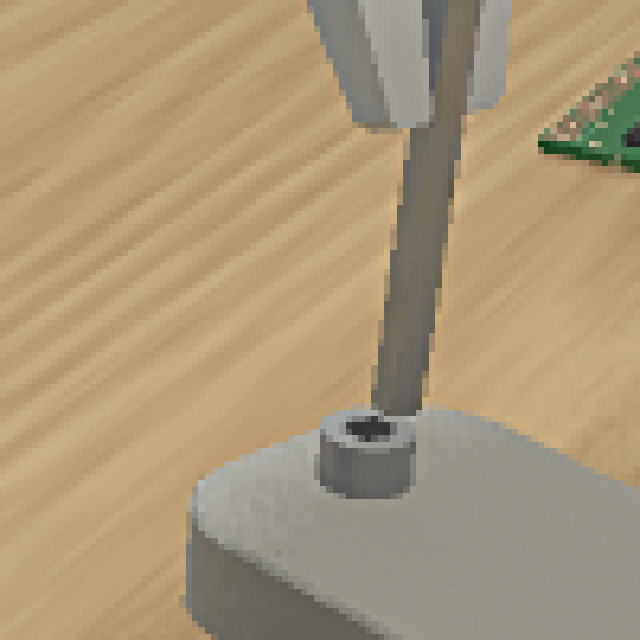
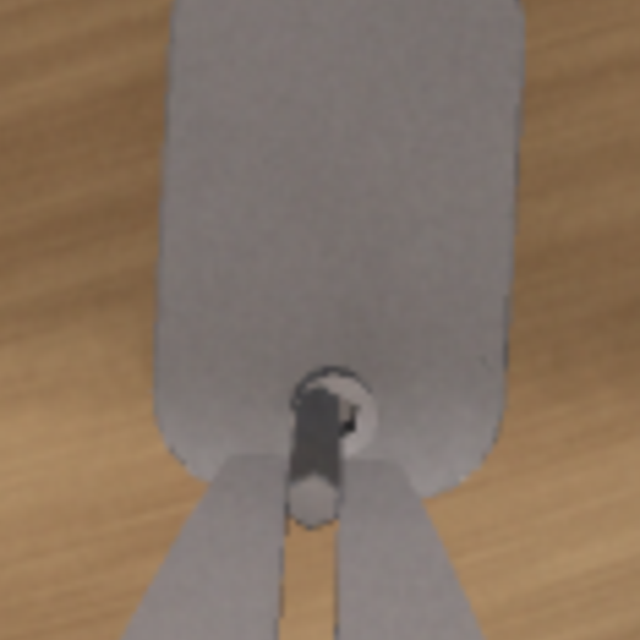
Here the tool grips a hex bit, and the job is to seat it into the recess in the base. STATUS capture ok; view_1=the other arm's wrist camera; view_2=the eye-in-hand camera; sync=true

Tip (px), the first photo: (396, 408)
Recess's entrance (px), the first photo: (368, 428)
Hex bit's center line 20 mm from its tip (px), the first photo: (424, 211)
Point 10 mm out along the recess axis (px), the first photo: (377, 333)
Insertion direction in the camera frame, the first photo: [-0.05, 0.87, 0.50]
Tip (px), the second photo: (318, 407)
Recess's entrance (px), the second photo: (335, 417)
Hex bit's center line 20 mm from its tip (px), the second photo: (316, 446)
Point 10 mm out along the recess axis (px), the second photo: (340, 436)
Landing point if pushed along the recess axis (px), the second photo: (317, 403)
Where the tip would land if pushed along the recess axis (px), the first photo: (394, 428)
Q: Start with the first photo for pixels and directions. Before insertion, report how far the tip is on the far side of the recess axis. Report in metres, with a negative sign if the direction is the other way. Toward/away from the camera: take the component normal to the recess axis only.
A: 0.001
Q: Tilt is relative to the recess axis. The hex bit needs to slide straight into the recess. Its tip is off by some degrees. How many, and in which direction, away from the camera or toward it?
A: 2 degrees, toward the camera.
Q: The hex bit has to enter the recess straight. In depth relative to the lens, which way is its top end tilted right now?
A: Away from the lens
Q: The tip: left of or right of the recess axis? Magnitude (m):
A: 0.002 m right
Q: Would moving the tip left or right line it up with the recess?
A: Left
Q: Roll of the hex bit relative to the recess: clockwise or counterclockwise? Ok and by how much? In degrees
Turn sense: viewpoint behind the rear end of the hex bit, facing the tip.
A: Unclear from this view: somewhere between 18 degrees clockwise and 10 degrees counterclockwise. I'd look again from closer, or from another side.
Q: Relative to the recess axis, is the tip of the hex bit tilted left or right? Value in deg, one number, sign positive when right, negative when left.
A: -2
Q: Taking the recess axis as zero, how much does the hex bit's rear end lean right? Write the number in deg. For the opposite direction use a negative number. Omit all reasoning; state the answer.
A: 2
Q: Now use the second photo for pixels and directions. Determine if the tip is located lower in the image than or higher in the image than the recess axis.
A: Higher
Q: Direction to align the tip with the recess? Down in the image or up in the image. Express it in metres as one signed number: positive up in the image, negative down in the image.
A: -0.002
